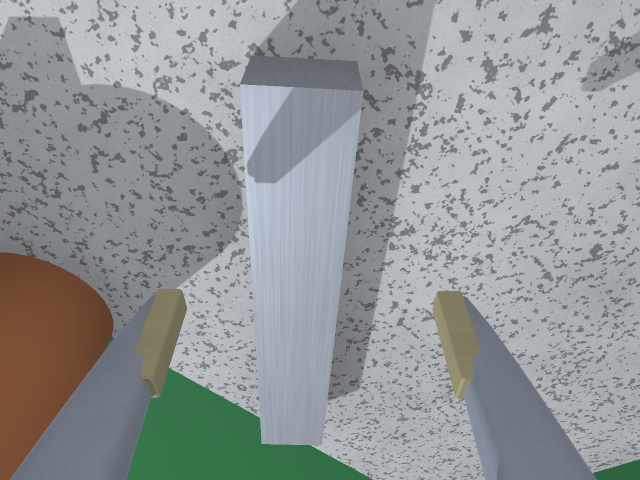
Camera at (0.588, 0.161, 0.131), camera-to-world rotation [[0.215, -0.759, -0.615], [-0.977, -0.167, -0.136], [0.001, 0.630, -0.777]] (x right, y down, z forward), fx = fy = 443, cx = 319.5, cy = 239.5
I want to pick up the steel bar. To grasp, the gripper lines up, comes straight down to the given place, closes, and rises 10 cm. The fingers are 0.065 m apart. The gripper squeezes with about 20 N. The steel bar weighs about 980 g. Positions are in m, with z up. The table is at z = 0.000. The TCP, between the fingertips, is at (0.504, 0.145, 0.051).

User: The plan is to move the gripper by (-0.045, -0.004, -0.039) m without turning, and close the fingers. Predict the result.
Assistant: It's held firmly, and lifts cleanly.

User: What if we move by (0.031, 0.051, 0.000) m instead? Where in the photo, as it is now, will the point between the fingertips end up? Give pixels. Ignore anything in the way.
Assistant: (96, 157)
